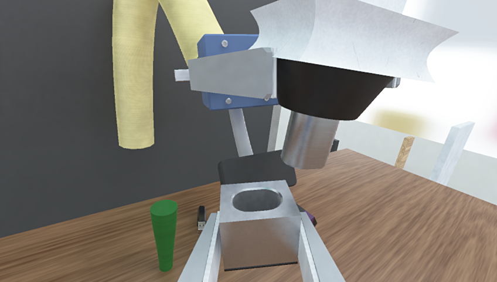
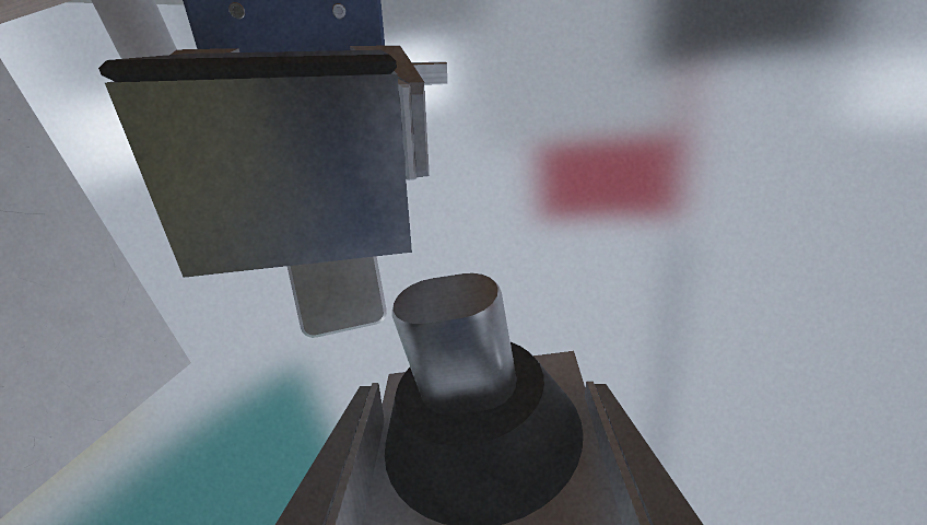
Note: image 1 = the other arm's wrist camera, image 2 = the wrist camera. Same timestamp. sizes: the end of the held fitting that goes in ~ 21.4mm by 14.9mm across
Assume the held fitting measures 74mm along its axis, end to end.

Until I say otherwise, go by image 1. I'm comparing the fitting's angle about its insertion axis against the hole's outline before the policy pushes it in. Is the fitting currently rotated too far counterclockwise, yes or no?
Yes.

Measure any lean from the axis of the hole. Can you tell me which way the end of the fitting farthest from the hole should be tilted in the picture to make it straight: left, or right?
Left

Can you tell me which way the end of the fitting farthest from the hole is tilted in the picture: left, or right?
Right

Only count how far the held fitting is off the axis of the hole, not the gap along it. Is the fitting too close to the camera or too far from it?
Too far

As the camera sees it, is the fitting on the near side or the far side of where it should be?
the far side

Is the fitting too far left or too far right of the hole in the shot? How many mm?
Right, 20.1 mm

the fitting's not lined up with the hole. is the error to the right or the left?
to the right

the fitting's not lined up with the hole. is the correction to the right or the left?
to the left

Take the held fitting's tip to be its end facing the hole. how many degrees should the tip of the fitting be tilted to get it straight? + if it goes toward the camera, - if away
-2.1°
